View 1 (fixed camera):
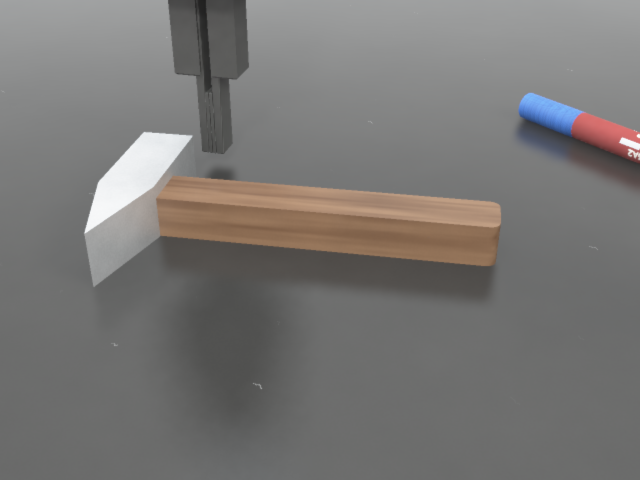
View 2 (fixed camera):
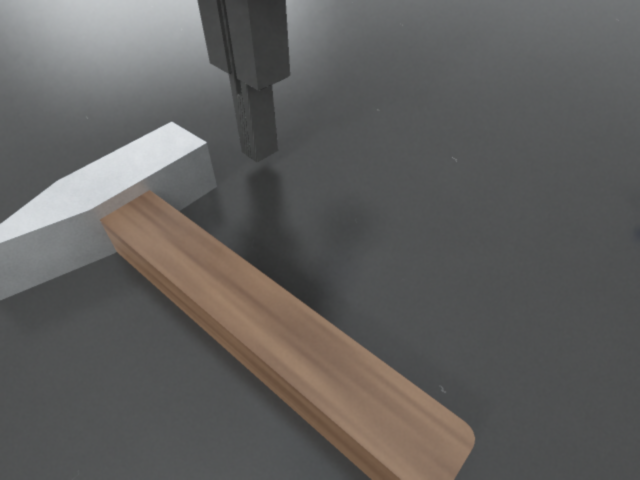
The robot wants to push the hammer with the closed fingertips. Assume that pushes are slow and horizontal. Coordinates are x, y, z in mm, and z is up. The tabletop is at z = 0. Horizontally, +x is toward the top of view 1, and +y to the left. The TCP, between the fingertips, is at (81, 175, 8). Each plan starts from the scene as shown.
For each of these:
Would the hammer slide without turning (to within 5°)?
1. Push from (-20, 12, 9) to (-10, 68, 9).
Yes.
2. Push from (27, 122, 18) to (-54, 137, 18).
No.
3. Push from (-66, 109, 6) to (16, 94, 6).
No.
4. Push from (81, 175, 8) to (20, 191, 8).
Yes.
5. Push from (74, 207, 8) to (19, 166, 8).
No.
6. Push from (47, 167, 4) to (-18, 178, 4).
No.
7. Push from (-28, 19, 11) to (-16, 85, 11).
Yes.
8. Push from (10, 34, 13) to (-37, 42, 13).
No.
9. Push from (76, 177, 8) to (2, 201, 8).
Yes.
